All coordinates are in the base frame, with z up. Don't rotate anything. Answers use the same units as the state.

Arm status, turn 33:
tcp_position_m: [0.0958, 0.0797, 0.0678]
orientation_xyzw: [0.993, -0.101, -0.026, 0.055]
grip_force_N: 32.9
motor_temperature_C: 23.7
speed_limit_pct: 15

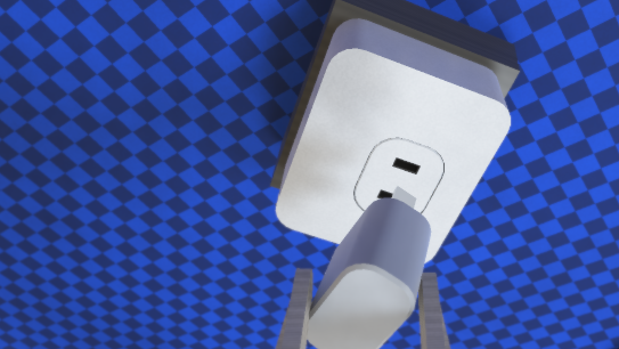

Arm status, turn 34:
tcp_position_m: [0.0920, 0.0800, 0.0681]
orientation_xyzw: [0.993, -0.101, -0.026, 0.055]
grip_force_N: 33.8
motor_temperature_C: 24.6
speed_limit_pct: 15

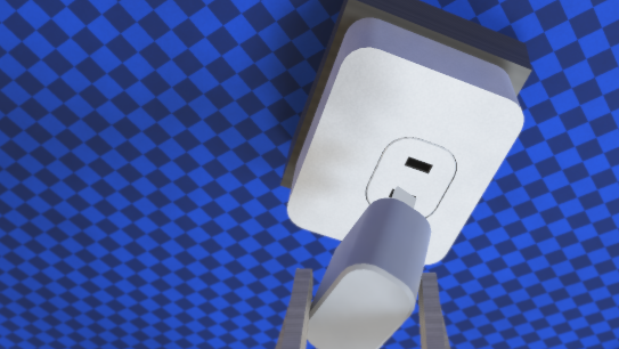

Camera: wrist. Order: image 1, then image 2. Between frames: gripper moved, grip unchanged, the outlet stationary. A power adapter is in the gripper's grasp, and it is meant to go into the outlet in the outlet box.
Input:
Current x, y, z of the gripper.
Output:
[0.0920, 0.0800, 0.0681]
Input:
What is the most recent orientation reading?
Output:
[0.993, -0.101, -0.026, 0.055]
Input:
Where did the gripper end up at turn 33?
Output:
[0.0958, 0.0797, 0.0678]
